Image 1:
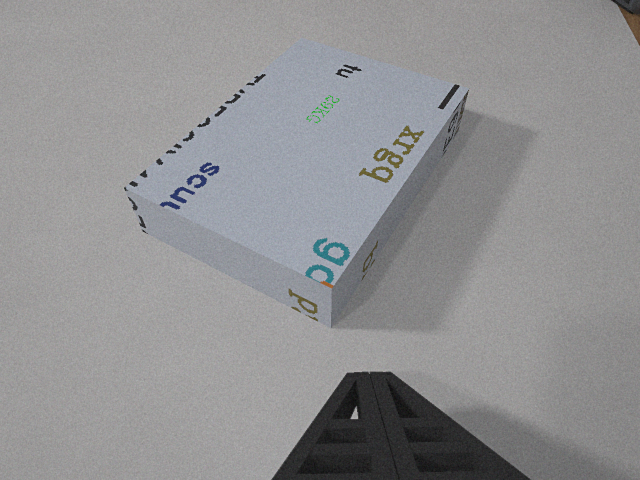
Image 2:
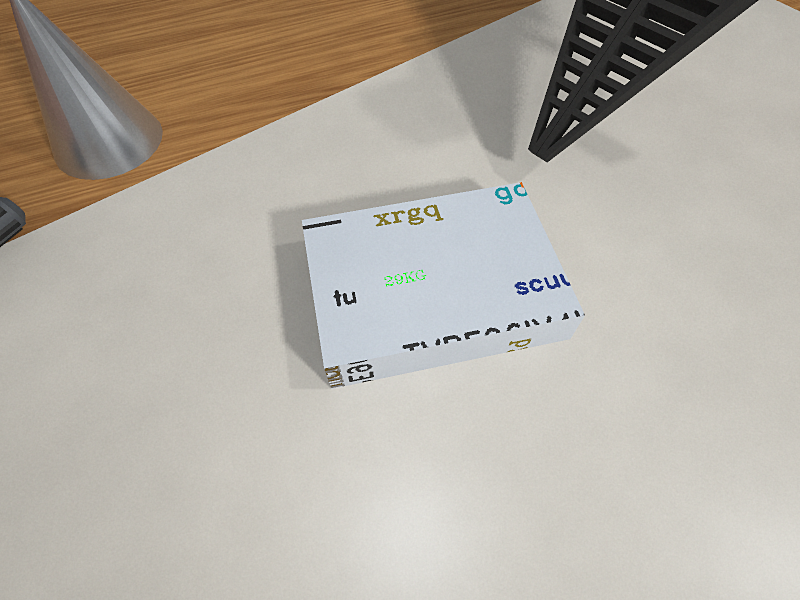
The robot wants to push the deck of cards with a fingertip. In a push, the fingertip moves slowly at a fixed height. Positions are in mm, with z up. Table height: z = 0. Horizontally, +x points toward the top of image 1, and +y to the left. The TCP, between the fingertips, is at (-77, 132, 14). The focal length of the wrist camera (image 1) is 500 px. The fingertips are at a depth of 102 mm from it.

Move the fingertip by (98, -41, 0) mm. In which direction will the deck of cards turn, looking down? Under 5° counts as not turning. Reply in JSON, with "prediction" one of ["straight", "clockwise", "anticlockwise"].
{"prediction": "straight"}

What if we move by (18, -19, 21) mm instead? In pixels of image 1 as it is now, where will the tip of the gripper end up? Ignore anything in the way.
(466, 249)

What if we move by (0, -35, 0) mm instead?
(542, 383)

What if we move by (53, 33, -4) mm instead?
(237, 206)

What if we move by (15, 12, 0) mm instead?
(311, 320)

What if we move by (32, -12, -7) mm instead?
(406, 274)
